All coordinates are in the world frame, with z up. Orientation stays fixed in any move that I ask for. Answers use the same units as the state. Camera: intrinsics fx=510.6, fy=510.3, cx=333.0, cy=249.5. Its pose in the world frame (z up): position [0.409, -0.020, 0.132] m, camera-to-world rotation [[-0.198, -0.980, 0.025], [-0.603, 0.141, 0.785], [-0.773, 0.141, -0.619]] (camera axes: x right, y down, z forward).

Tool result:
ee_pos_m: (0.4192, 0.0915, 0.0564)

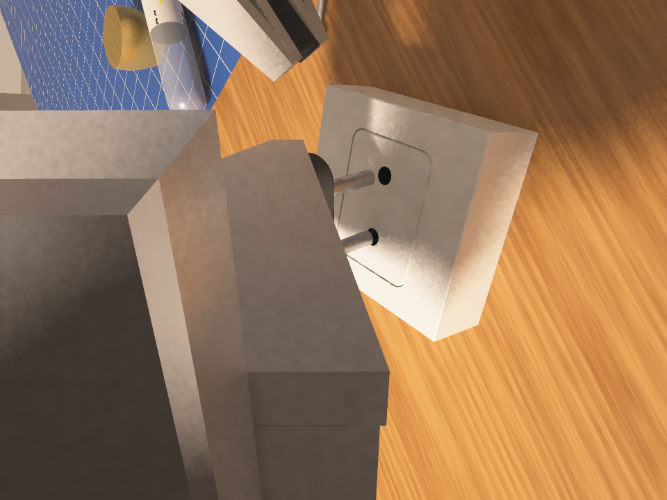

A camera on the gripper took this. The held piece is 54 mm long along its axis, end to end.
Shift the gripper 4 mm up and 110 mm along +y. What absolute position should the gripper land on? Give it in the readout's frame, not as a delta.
(0.4192, 0.2015, 0.0604)
